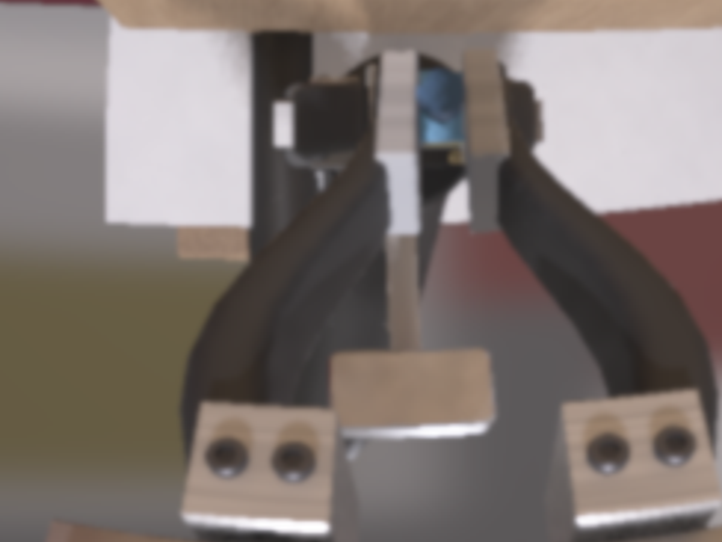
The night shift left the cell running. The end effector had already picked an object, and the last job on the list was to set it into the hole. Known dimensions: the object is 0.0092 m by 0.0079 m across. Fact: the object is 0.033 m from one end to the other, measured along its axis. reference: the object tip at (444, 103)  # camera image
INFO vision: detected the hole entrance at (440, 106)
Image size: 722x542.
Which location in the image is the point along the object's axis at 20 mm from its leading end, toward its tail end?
(444, 96)

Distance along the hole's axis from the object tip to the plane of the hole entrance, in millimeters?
Hard to tell when looking along the axis: roughly 0 to 17 mm. A side view would settle it.

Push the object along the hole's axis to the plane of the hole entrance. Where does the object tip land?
(440, 106)

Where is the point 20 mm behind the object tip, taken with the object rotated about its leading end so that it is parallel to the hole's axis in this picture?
(454, 96)

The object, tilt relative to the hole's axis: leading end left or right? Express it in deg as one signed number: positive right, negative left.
6

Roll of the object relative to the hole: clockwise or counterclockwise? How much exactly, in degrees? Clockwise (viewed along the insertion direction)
0°
